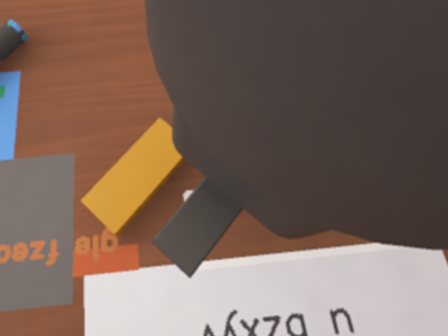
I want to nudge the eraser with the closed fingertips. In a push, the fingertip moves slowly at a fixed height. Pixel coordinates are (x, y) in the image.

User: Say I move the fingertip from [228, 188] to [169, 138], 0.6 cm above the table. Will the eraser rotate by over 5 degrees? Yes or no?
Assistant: Yes
